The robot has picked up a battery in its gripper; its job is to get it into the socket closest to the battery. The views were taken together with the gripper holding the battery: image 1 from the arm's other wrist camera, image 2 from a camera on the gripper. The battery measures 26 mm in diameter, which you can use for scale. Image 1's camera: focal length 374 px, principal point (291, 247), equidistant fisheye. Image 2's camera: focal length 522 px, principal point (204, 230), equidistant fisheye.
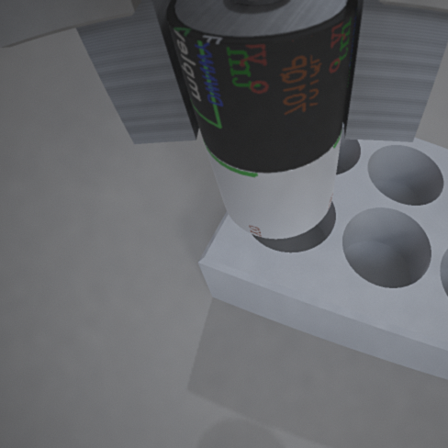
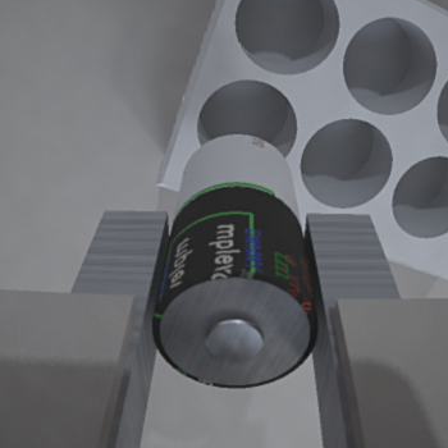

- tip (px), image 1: (277, 190)
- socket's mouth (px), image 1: (290, 212)
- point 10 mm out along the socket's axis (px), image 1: (291, 191)
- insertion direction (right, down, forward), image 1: [-0.03, 0.50, 0.87]
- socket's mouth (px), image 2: (247, 128)
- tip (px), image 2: (237, 185)
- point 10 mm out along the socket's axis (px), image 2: (249, 140)
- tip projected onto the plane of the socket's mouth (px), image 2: (234, 156)
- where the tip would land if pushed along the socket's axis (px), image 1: (278, 235)

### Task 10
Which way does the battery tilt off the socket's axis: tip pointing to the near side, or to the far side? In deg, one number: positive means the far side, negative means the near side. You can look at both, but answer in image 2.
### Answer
-5

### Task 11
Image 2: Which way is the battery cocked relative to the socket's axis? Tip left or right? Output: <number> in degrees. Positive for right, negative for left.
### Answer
3

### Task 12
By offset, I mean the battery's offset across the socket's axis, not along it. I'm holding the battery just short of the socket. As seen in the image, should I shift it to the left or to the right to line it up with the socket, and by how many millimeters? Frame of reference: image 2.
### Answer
To the right, 4.5 mm

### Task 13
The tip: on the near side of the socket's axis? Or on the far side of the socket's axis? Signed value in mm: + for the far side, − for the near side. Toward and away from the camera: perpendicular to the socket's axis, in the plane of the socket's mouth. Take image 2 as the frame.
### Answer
7.2

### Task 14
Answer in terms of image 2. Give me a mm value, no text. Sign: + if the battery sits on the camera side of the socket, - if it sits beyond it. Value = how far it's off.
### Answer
-7.2

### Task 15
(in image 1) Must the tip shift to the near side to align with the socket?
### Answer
no

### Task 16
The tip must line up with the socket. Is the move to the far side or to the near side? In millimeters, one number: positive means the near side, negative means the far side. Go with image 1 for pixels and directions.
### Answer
-7.7

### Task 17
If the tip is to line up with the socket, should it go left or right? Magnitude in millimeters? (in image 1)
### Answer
3.5 mm right

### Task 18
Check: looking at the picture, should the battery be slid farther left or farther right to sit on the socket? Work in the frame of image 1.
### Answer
Farther right
